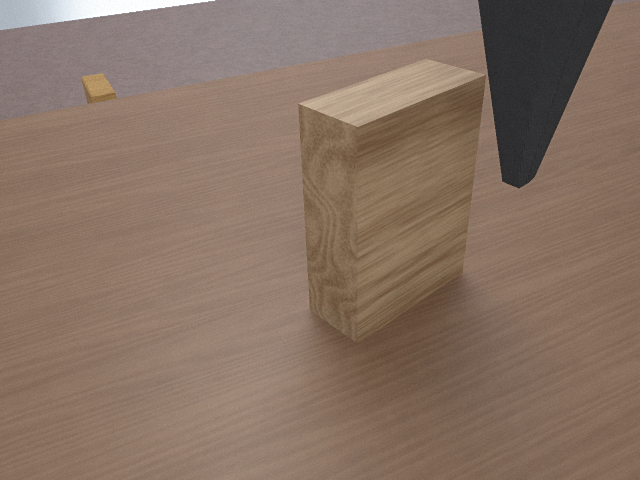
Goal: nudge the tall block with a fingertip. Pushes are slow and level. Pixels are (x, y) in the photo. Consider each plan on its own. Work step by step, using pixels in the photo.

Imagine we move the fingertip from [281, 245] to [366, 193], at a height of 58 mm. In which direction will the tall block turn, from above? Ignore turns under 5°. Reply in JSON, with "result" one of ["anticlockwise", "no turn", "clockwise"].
Center of mass: [392, 200]
The line of the push goes through the center of mass.
That leaves almost no lever to turn it.
Answer: {"result": "no turn"}

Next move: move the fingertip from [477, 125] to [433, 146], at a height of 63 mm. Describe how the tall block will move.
Center of mass: [392, 200]
Looking along the push, its line passes 1 mm right of the center of mass.
That leaves almost no lever to turn it.
Answer: It slides along with almost no turn.

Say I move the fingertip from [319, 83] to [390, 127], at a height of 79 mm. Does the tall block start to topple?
Center of mass: [392, 200]
The push is 79 mm up, and the edge of the base is 18 mm past the center of mass.
Tipping takes table friction over about 0.2, and most tables have more.
Answer: Yes
